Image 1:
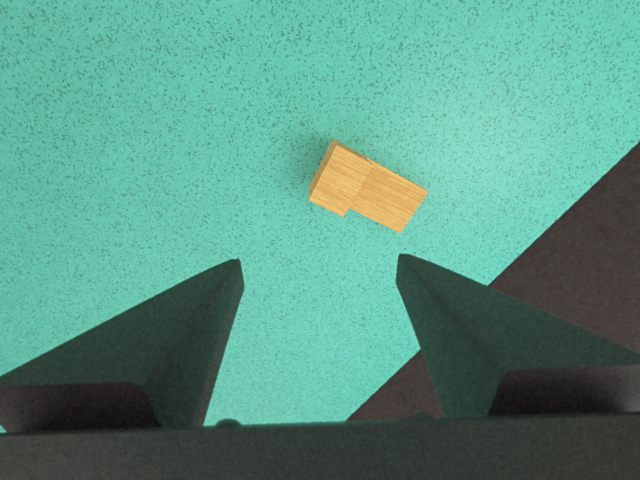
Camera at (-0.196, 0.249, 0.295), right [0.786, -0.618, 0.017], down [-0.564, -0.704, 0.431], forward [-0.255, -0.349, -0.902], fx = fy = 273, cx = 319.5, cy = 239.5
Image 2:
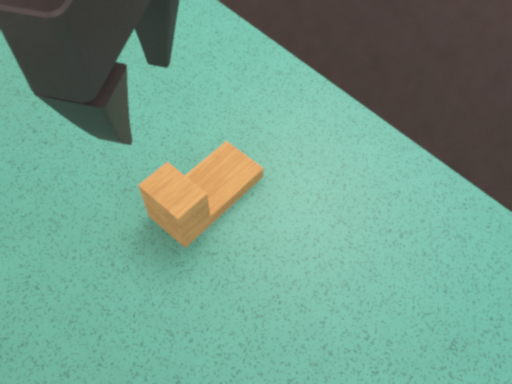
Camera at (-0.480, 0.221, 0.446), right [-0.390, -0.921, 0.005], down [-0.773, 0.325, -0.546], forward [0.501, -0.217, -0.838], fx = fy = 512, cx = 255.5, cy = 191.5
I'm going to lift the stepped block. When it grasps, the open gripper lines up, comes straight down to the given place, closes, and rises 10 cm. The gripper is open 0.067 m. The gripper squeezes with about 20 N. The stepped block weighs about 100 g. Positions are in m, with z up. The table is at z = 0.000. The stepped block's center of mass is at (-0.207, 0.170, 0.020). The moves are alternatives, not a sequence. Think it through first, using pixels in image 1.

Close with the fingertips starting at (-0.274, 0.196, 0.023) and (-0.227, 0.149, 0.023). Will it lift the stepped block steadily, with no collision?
Open fingertips: (288, 204) and (352, 211)
Their height above the table: 0.023 m
Way in: clear.
The fingers overlap it by 0.033 m from their tips.
They meet a corner or a slope.
That's too steep for friction to hold.
Answer: No

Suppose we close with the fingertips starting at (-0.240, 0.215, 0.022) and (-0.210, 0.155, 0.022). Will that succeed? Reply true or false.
Open fingertips: (302, 169) and (361, 197)
Their height above the table: 0.022 m
Way in: clear.
The fingers overlap it by 0.034 m from their tips.
Width at the pads: 0.036 m
Once gripped, the pads press on it head-on.
Weight: about 100 g
Center of mass: (355, 183), 0.024 m horizontally from the middle of where it's gripped
The pads can hold that.
Answer: true
